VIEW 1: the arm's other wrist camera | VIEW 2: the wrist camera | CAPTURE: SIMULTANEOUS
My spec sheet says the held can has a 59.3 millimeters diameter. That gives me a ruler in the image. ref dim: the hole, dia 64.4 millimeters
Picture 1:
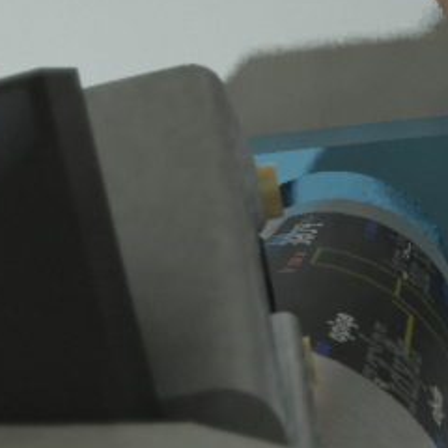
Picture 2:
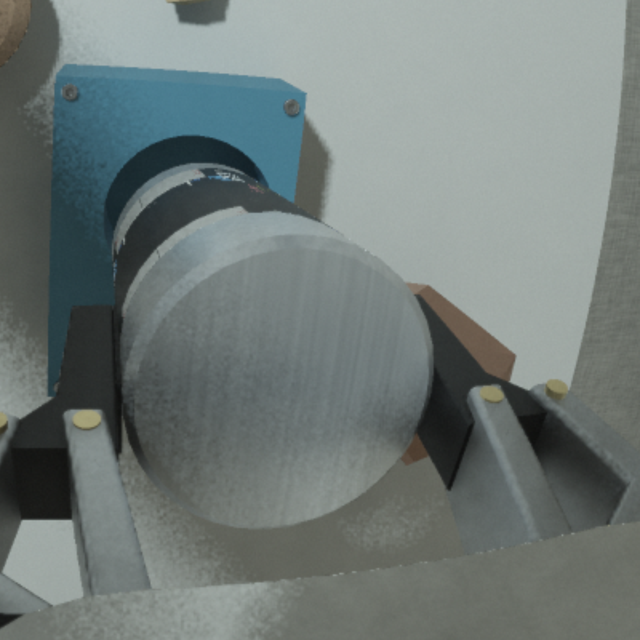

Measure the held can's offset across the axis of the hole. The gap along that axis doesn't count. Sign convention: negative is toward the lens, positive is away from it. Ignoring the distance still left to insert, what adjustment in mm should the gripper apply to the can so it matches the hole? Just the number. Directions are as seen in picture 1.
1.3

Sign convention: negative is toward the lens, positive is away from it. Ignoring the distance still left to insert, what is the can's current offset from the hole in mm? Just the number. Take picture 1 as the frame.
-1.3
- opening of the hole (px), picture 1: (335, 287)
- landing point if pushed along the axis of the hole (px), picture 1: (339, 283)
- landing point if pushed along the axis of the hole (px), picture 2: (192, 223)
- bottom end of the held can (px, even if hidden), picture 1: (339, 318)
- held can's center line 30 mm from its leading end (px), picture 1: (320, 365)

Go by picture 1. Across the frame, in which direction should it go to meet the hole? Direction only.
left
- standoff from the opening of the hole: 28.8 mm
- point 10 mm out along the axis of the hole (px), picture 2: (192, 228)
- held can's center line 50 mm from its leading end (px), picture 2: (225, 292)
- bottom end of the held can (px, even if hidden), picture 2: (200, 250)

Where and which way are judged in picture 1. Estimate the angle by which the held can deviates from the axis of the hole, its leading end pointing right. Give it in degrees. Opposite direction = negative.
+7
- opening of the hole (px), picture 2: (189, 220)

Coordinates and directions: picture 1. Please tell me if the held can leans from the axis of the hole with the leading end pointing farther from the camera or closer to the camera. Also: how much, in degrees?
0 degrees
